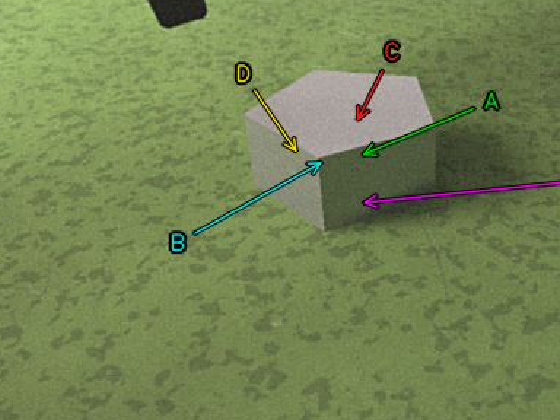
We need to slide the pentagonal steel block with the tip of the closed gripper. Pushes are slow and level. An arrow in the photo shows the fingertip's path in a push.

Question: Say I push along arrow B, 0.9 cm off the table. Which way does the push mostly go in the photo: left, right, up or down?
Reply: right

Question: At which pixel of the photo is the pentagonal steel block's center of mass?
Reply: (348, 141)

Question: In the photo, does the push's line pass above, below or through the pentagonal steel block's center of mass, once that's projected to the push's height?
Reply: Through it

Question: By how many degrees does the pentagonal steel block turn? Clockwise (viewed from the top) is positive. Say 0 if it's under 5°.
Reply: 0
